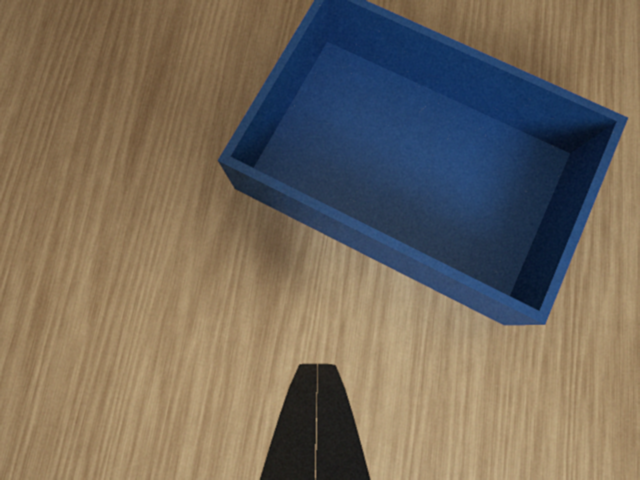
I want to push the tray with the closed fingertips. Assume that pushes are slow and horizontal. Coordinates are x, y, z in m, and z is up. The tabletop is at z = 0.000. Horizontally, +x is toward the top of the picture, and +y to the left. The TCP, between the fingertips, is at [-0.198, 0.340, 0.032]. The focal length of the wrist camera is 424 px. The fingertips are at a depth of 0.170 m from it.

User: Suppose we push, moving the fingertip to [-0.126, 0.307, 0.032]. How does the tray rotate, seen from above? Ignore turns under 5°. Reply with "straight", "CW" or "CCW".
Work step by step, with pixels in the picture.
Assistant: The push goes from [317, 368] to [394, 196].
In the picture, it goes mostly up.
The center of mass is at [412, 161]. Projected to the push's height, it's at [422, 144].
The push's line passes through the center of mass.
Pushing up, through the center of mass, slides it with almost no turn.
Answer: straight
